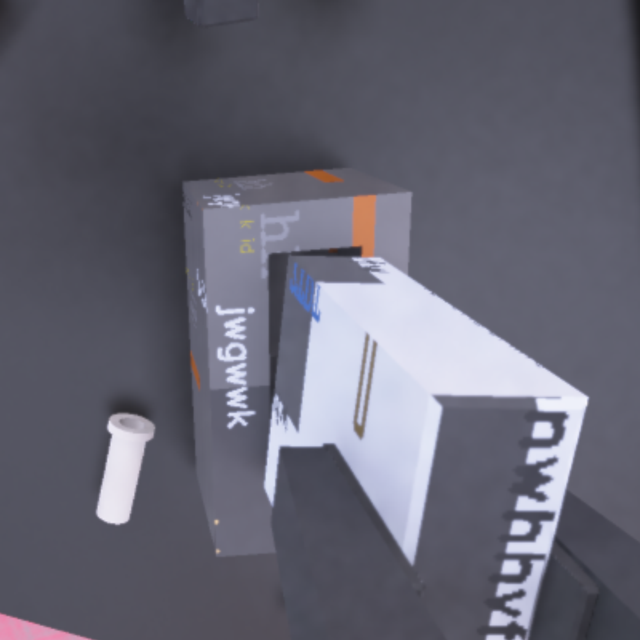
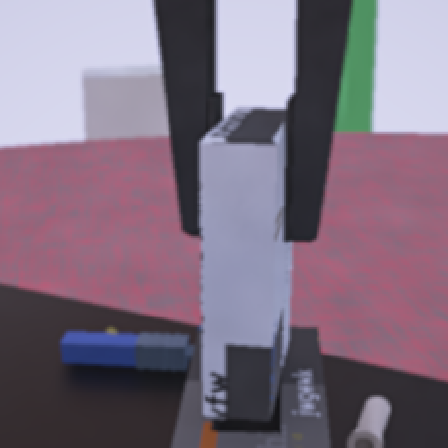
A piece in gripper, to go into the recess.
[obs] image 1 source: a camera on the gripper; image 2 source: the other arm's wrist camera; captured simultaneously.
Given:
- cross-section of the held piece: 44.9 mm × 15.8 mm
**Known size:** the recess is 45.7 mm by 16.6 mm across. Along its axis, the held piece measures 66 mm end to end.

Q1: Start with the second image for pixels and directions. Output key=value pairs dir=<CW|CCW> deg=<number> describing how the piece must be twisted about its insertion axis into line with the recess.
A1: dir=CCW deg=6
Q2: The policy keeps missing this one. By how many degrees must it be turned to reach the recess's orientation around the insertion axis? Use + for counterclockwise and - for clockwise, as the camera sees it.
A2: 6°
